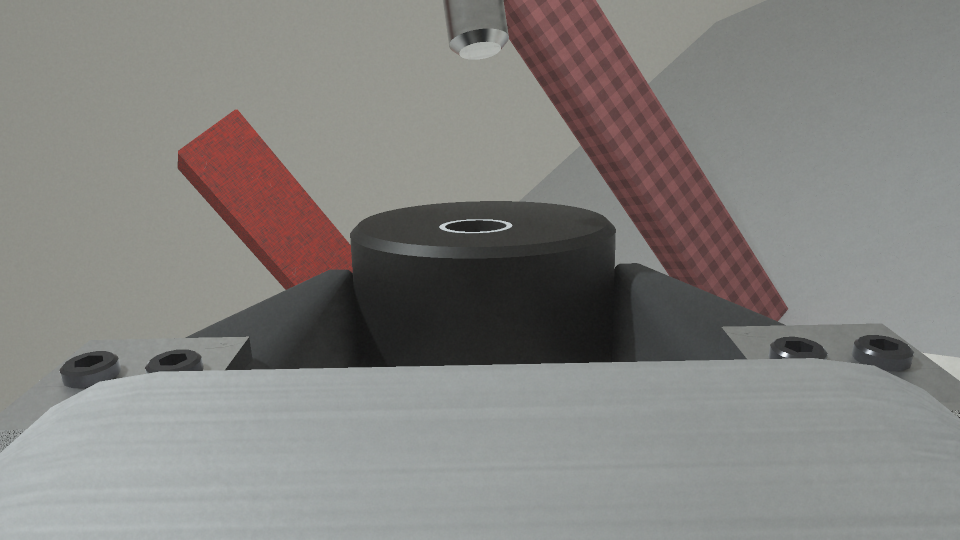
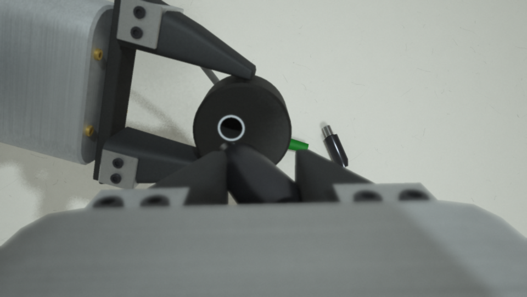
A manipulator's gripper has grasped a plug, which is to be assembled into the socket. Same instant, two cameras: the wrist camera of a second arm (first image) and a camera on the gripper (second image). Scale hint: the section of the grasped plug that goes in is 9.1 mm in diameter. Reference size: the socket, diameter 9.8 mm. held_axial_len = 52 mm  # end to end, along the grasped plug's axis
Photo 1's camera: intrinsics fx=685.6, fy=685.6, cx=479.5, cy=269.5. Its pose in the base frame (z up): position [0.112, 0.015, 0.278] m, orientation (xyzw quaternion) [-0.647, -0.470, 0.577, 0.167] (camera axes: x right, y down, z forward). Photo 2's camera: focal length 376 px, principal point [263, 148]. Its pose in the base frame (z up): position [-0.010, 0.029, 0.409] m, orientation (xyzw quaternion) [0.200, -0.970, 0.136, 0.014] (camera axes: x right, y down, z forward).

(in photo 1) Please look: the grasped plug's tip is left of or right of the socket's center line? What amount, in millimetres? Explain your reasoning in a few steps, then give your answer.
Tip at [480, 50], socket at [475, 226]
Gap along the axis ≈ 26.6 mm
Pushed straight in, it lands at [483, 225]
Its miss has a component of 7.7 px right
Scale that way ≈ 6.28 px/mm
Offset = 7.7 / 6.28 = 1.2 mm
Final answer: Right, 1.2 mm
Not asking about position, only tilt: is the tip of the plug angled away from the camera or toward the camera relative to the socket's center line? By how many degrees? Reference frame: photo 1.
Toward, 19°
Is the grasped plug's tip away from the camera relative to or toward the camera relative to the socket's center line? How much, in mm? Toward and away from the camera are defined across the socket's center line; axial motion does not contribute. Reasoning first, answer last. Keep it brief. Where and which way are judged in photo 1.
Photo 1: tip at [480, 50], socket at [475, 226]
Photo 2: tip at [227, 152], socket at [231, 128]
Let g be the gap along the axis, d the offset away from photo 1's camera, and s the offset to the right in photo 1
s ≈ 1.2 mm
In photo 1 it looks 26.2 mm out along the axis: 0.98 g + 0.19 d = 26.2
In photo 2 it looks 0.7 mm across the axis (right is positive): 1.0 d - 0.02 s = 0.7
Solving: g = 26.6 mm, d = 0.7 mm
Final answer: Away, 0.7 mm
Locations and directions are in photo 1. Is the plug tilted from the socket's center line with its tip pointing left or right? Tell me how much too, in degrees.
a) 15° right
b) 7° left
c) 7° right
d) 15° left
c
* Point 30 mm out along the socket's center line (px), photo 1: [471, 26]
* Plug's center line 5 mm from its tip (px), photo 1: [475, 19]
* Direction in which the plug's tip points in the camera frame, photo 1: [0.14, 0.99, -0.08]
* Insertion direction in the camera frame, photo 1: [0.02, 0.97, 0.25]
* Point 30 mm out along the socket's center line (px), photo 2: [225, 152]
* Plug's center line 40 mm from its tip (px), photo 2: [268, 197]
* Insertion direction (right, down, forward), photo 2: [-0.01, -0.34, 0.94]
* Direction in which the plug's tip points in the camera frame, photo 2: [-0.36, -0.29, 0.89]
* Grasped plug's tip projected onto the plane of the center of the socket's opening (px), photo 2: [232, 131]
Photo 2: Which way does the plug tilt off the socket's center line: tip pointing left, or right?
Left
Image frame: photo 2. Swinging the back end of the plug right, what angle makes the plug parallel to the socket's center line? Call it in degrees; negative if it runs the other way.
-19
